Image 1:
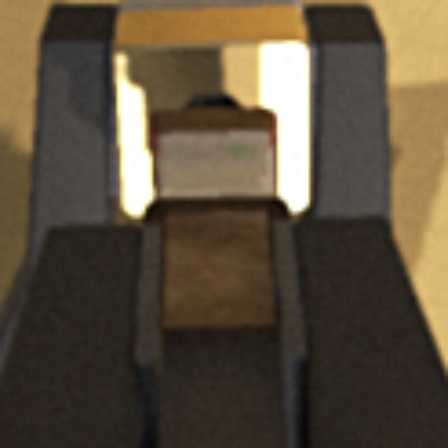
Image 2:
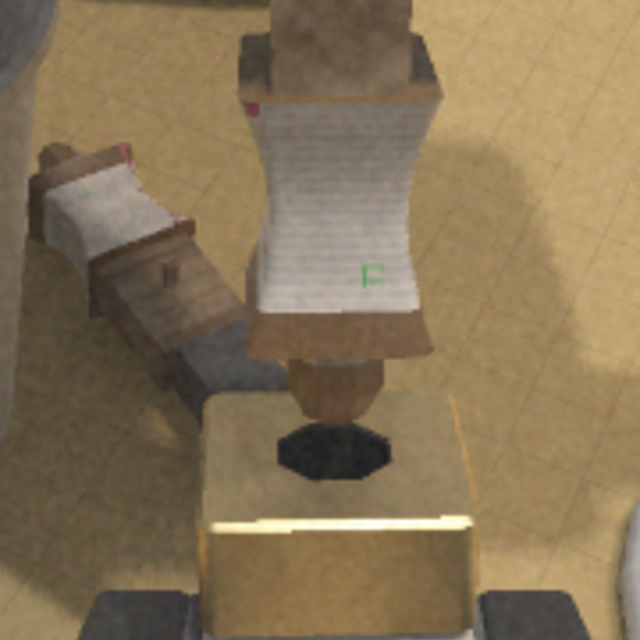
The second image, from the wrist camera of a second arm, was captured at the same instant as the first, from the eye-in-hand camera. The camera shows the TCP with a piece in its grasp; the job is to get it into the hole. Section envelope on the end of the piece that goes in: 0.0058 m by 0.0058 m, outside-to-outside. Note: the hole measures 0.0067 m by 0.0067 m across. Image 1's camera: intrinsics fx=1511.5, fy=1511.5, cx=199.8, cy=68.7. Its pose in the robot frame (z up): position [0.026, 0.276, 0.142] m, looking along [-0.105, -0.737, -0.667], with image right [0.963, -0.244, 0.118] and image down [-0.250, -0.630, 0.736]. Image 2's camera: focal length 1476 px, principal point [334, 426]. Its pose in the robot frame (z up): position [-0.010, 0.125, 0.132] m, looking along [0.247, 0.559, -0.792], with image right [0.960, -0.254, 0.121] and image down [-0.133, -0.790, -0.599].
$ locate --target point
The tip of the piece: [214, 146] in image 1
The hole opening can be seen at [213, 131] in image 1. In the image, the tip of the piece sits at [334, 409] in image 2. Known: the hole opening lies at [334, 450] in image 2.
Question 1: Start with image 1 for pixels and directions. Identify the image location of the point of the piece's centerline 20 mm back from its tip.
[218, 269]

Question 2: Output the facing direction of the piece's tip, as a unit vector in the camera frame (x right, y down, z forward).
[-0.01, -0.41, 0.91]

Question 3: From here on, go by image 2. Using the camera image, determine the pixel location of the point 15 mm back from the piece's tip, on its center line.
[335, 178]

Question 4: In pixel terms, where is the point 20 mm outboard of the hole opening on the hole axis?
[335, 143]

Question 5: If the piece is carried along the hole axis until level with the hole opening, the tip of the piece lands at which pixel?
[334, 450]

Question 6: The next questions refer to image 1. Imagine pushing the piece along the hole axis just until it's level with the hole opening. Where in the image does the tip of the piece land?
[213, 131]
